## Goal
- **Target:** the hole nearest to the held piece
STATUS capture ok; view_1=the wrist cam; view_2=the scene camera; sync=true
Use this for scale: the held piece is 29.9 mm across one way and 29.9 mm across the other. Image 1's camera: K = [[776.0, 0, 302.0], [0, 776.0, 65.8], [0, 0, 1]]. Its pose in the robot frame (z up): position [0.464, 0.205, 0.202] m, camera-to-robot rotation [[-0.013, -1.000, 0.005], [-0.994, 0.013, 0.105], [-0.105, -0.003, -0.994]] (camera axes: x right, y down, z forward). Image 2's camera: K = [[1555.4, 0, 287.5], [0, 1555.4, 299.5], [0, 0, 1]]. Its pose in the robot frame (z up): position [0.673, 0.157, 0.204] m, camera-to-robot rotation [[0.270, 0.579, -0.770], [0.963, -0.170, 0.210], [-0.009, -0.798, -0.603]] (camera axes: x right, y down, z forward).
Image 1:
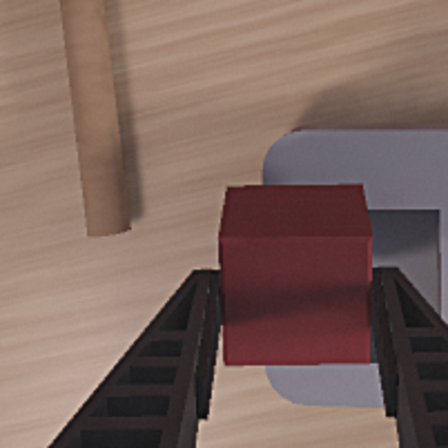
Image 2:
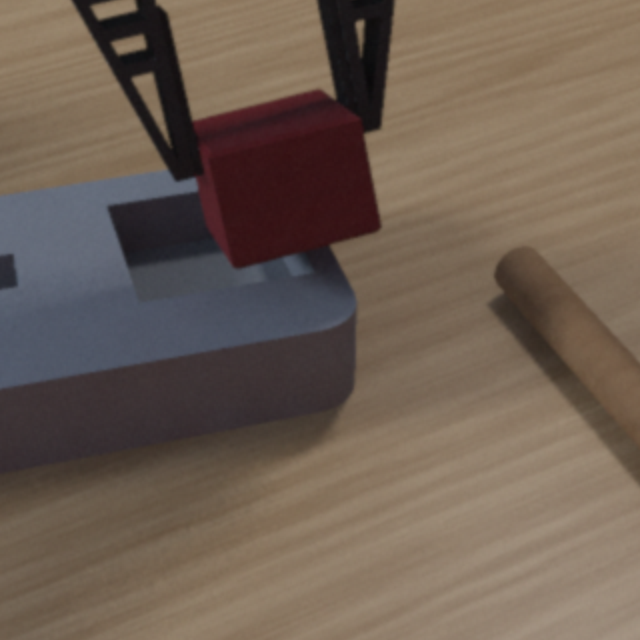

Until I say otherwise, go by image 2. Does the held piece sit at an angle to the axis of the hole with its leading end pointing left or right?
Right
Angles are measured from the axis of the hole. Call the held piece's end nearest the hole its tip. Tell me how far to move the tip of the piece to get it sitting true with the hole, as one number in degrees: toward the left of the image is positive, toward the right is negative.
10°
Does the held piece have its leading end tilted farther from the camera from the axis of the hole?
No
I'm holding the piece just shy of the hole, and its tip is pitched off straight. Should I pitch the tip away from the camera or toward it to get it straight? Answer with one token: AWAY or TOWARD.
AWAY
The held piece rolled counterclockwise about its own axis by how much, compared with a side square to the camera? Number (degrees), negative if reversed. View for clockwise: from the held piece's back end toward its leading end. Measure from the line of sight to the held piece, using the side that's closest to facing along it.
9
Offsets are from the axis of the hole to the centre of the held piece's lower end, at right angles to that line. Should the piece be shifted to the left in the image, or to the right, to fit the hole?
It should be shifted to the left.
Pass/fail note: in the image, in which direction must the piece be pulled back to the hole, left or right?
Left
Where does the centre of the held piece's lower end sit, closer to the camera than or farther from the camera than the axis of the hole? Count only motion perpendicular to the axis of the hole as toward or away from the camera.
Closer
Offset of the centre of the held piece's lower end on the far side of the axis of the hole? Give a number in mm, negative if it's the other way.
-7
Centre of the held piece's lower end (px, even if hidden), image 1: (295, 242)
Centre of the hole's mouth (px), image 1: (363, 286)
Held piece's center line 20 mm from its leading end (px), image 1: (295, 294)
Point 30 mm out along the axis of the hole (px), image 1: (359, 329)
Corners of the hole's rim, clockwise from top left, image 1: (286, 208), (440, 209), (442, 365), (288, 360)
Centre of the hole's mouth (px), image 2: (207, 238)
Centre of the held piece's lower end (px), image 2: (292, 231)
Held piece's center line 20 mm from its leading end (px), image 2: (271, 136)
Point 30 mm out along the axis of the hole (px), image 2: (201, 111)
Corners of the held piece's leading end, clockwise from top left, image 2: (212, 230), (341, 197), (377, 232), (237, 269)
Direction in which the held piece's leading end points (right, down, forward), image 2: [0.20, 0.92, 0.35]
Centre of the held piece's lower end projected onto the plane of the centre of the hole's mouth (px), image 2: (292, 256)
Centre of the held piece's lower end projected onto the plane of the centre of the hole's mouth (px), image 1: (298, 236)
